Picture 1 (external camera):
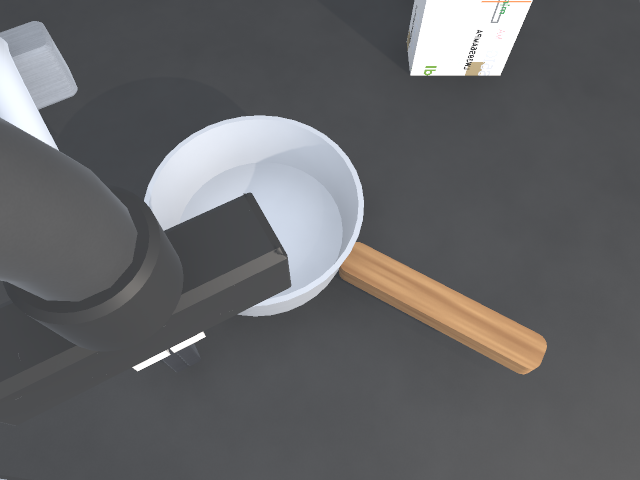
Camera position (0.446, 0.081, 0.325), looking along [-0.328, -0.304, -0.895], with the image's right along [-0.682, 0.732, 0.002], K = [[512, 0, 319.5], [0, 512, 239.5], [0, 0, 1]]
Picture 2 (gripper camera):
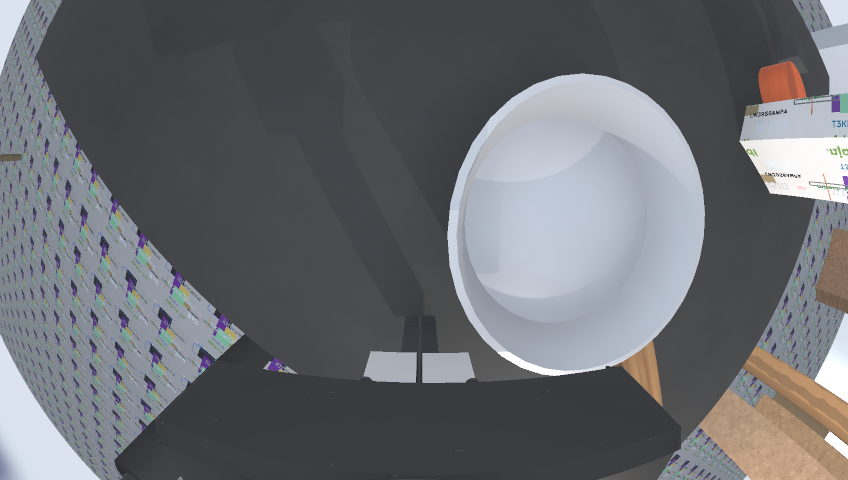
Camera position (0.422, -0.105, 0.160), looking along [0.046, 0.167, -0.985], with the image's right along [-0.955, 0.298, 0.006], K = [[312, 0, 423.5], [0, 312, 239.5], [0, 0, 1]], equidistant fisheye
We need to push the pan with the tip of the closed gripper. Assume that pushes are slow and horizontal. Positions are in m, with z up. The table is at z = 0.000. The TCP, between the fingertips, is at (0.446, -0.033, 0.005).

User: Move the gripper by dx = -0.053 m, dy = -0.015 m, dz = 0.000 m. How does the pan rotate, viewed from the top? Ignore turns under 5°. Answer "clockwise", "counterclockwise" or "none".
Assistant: none

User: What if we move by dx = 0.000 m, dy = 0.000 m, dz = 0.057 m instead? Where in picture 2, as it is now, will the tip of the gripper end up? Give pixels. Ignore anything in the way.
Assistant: (419, 390)
